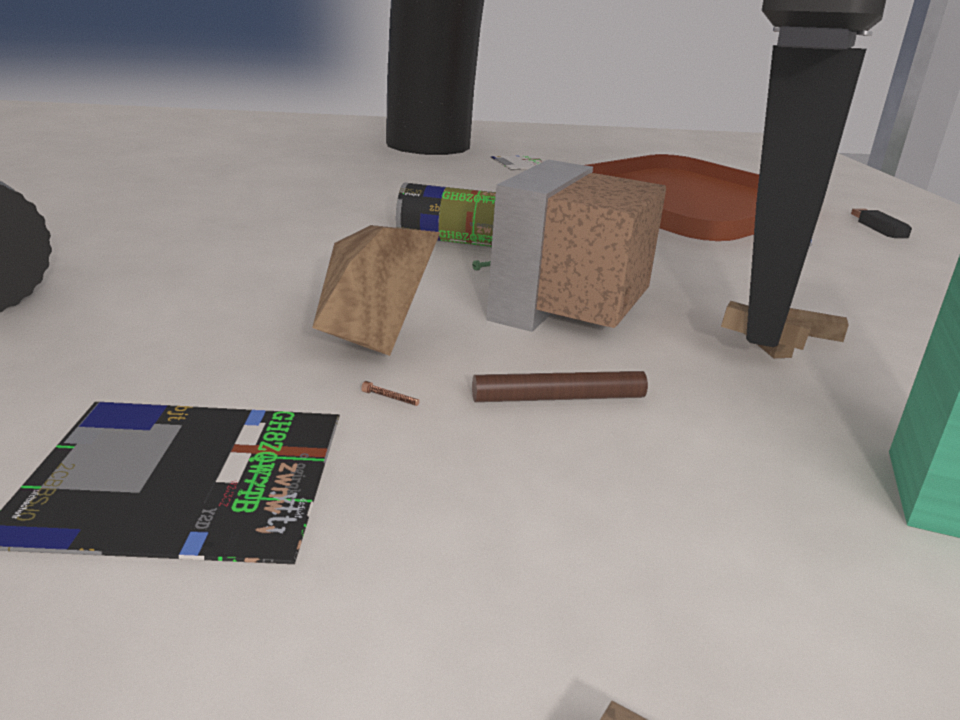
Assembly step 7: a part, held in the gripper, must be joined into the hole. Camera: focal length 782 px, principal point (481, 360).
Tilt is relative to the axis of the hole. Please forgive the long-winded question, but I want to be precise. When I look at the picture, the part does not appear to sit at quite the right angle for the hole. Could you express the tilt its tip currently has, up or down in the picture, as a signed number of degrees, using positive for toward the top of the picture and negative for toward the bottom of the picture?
+3.3°
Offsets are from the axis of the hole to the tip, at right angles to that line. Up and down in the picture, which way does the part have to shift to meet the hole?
Down
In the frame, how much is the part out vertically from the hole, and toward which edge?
2.4 mm, toward the top edge
